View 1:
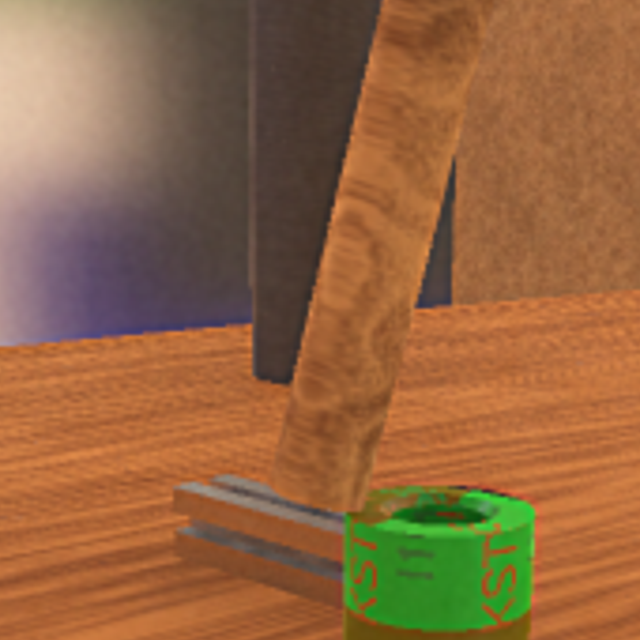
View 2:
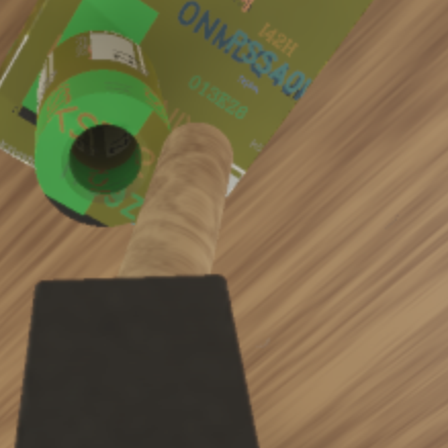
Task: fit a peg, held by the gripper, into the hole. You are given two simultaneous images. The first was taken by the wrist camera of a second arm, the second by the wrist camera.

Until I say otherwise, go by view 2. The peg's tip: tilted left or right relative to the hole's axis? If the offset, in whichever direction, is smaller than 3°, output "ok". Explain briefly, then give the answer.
Tip at x=197, y=157
30 mm back along its center line: x=179, y=220
If it were straight, that would be at x=215, y=217
The difference has a component of 35.5 px left
At about 5.24 px/mm, that's 35.5 / 5.24 = 6.8 mm
Its tail end leans asin(6.8 / 30) = 13° that way, so its tip points right
=> Right

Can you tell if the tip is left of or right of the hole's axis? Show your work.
Tip at x=197, y=157, hole at x=105, y=162
Gap along the axis ≈ 1.9 mm
Pushed straight in, it lands at x=196, y=153
Its miss has a component of 90.6 px right
Scale that way ≈ 4.6 px/mm
Offset = 90.6 / 4.6 = 19.7 mm
=> Right
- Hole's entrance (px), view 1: x=440, y=509
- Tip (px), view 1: x=316, y=495
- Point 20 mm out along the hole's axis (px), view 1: x=444, y=386
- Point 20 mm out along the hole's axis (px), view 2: x=109, y=201
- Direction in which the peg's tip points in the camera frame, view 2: [0.16, -0.60, 0.79]
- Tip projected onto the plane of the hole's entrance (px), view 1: x=316, y=506
